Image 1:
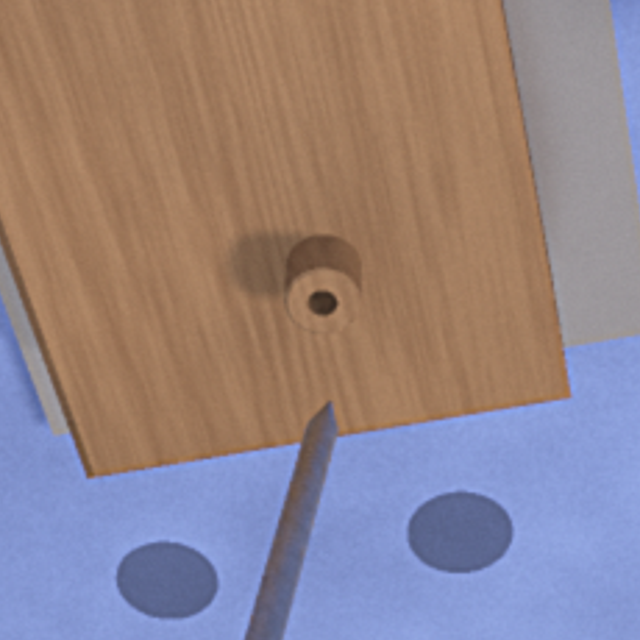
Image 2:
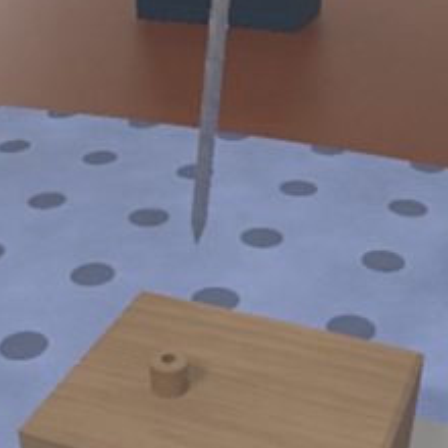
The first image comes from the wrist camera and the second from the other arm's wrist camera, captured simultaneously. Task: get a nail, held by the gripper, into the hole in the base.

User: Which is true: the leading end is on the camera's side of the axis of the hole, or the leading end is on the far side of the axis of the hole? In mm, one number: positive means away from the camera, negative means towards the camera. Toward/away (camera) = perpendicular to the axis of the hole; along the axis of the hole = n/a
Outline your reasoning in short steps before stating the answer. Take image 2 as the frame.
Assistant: Image 2: leading end at [196, 244], hole at [168, 358]
Image 1: leading end at [329, 403], hole at [322, 303]
Let g be the gap along the axis, d the offset away from image 2's camera, and s the offset to the right in image 2
s ≈ 6.8 mm
In image 2 it looks 23.3 mm out along the axis: 0.81 g + 0.59 d - 0.01 s = 23.3
In image 1 it looks 1.0 mm across the axis (right is positive): -0.78 d - 0.63 s = 1.0
Solving: g = 33.8 mm, d = -6.8 mm
Answer: -6.8
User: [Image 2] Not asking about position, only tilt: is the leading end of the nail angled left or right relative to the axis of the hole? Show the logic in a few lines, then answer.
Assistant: Leading end at [196, 244]
30 mm back along its center line: [210, 103]
If it were straight, that would be at [193, 107]
The difference has a component of 17.8 px right
At about 5.23 px/mm, that's 17.8 / 5.23 = 3.4 mm
Its rear end leans asin(3.4 / 30) = 7° that way, so its leading end points left
Answer: Left
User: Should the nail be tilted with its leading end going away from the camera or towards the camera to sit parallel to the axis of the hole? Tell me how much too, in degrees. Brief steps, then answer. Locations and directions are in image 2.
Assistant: If it were straight, the nail would be seen about 61° from end-on
It's seen about 66° from end-on
Its rear end leans 66 - 61 = 5° away from the camera, so its leading end points towards the camera
Answer: Away, 5 deg
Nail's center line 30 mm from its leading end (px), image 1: [277, 589]
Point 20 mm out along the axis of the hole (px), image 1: [319, 401]
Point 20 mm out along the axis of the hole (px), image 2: [165, 285]
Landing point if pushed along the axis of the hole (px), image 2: [199, 375]
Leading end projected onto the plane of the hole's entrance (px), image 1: [333, 232]
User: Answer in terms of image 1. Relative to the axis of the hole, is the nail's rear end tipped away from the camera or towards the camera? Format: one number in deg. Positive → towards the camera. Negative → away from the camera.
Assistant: +2
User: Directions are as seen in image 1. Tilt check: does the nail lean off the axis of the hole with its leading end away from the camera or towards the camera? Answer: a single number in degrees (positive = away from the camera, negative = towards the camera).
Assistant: +2
